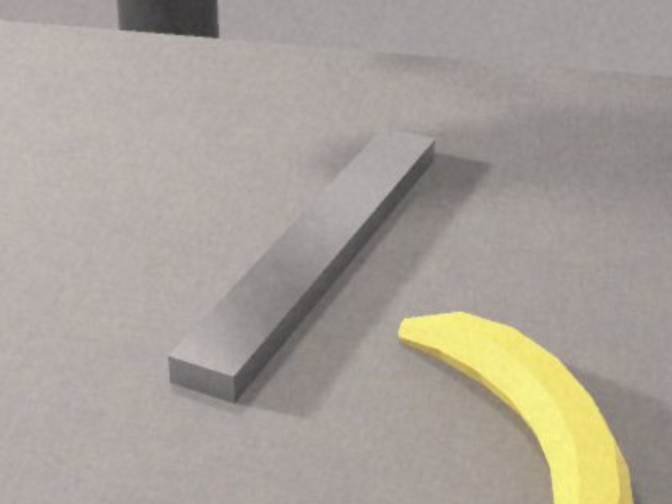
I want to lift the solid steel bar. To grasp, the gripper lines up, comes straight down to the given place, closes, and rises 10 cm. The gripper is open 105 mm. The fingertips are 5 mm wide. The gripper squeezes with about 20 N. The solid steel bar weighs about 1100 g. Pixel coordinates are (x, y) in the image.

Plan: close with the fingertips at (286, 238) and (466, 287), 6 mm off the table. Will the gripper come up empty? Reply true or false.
false
